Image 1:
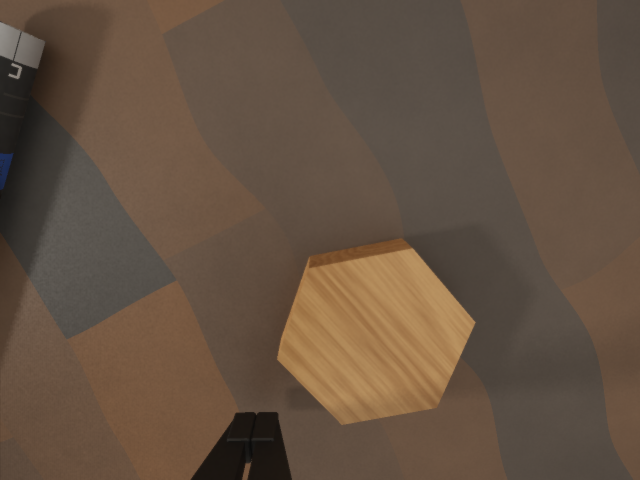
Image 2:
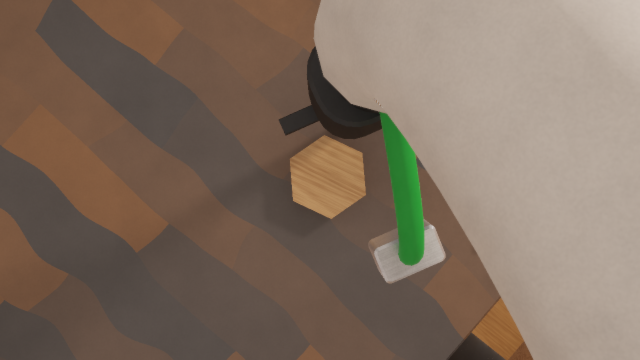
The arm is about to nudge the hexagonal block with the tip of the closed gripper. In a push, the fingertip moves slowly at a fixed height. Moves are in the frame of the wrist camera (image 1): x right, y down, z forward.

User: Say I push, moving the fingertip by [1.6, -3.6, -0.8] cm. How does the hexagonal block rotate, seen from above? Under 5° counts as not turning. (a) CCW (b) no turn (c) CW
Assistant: c
